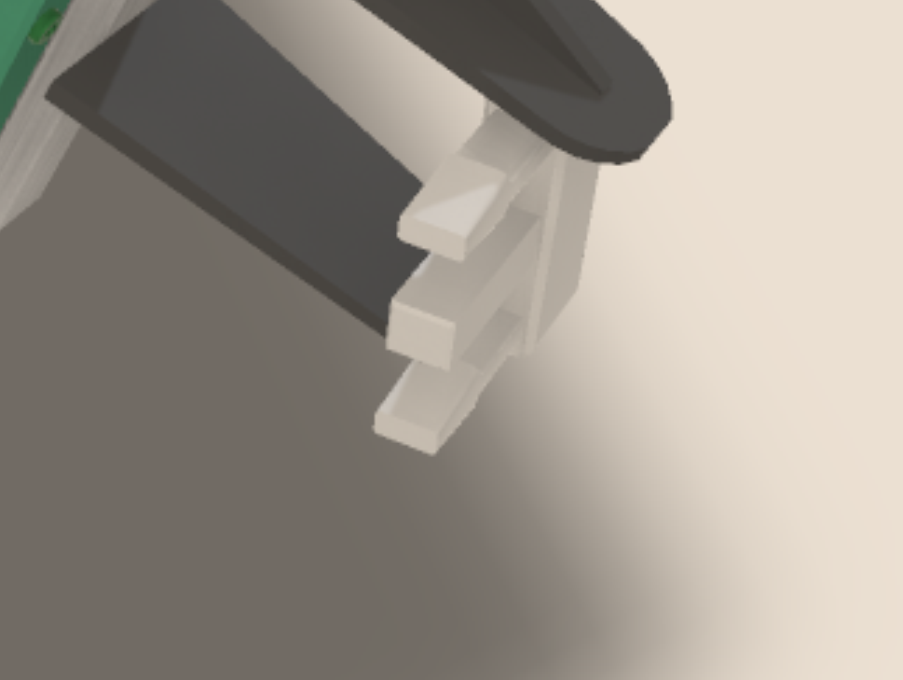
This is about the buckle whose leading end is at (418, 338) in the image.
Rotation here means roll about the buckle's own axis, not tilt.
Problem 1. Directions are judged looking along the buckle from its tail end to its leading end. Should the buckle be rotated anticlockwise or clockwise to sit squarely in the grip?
Anticlockwise
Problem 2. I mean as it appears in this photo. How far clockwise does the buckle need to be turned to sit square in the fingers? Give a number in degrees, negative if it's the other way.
+23
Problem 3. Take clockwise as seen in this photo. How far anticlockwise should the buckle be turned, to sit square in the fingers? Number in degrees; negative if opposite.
-23
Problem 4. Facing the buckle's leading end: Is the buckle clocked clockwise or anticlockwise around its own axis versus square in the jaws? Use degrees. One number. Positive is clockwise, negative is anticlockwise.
-23
